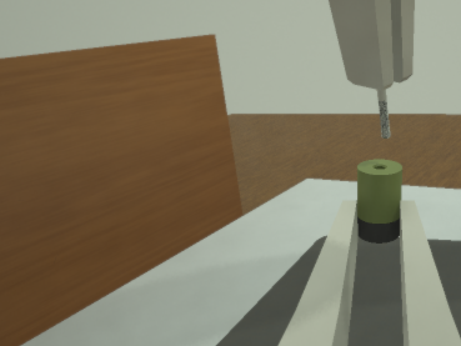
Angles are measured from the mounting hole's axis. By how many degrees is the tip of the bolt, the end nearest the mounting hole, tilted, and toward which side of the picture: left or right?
7° to the right

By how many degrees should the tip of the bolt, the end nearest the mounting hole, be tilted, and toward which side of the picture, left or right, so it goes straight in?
7° to the left

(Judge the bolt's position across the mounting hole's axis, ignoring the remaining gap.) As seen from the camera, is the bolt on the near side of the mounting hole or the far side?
far

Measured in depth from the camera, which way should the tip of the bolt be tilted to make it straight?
Toward the camera

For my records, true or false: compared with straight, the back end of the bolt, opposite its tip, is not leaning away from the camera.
True

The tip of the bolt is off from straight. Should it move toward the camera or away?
toward

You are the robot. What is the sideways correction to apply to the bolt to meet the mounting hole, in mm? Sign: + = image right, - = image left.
-2 mm

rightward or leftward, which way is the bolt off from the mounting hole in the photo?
rightward
